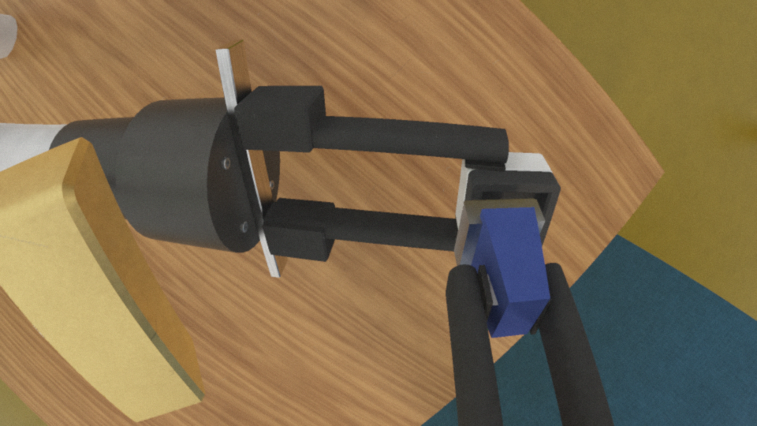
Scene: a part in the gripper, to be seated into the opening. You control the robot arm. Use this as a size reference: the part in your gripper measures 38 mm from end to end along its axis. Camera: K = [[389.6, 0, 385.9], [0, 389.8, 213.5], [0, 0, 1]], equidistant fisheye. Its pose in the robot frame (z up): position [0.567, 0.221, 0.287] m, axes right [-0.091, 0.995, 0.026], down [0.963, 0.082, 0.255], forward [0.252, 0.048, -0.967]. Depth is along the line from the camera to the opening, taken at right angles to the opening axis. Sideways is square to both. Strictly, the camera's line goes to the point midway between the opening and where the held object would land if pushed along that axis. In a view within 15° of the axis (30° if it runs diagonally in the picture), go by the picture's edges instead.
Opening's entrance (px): (510, 221)
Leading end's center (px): (493, 223)
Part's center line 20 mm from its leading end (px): (506, 270)
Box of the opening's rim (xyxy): [473, 193, 549, 245]
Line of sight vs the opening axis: 43°
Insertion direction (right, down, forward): [0.01, -0.63, 0.77]
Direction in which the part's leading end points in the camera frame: [-0.04, -0.73, 0.68]
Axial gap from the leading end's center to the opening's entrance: 8.9 mm
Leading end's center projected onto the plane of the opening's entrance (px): (488, 208)

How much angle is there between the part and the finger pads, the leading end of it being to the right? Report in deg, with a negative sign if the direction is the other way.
-3

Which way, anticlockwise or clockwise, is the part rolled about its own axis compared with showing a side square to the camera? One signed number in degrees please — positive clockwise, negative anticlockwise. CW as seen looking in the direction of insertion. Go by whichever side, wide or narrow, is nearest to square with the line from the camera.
22

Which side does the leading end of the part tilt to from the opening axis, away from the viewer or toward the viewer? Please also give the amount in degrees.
8° toward

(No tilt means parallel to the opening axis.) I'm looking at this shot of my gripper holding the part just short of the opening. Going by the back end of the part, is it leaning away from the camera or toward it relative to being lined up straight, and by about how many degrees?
Away from the camera, 8°

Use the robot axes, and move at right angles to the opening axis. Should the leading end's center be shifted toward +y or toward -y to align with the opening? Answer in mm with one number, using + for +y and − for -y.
10.5

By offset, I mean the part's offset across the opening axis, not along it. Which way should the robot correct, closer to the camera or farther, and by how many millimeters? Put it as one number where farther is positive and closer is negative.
+9.8 mm

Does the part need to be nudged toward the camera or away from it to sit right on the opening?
Away from it

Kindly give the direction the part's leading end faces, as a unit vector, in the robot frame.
[-0.53, -0.07, -0.85]

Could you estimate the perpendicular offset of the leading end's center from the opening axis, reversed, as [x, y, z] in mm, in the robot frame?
[4.7, 10.5, -2.2]

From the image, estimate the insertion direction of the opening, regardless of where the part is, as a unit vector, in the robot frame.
[-0.42, 0.00, -0.91]

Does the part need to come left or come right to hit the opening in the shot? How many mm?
Right, 6.5 mm
